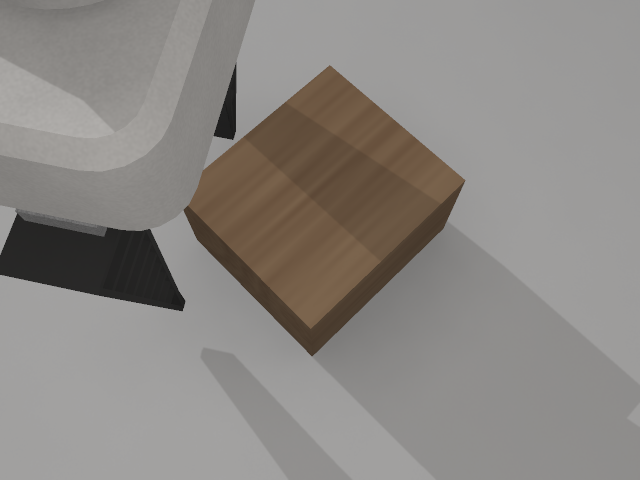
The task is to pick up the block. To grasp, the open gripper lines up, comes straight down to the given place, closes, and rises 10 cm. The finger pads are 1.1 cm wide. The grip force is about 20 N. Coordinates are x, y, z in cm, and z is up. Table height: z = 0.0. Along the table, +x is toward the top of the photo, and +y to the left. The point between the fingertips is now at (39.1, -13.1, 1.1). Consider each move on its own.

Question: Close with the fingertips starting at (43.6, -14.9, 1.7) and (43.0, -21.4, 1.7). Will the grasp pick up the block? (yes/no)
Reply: no

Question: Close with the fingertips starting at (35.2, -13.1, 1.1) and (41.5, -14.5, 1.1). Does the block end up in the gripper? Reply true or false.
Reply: false

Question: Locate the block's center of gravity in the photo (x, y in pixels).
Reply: (320, 212)
